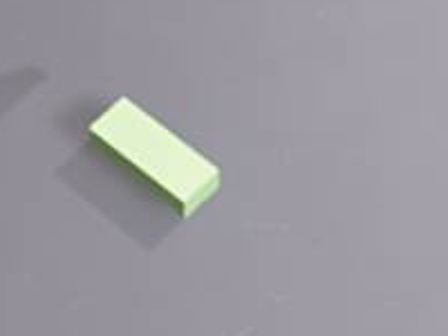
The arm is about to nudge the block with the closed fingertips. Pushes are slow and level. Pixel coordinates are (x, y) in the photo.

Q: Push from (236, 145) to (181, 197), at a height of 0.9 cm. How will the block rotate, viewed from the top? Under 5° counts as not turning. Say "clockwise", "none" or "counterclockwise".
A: clockwise
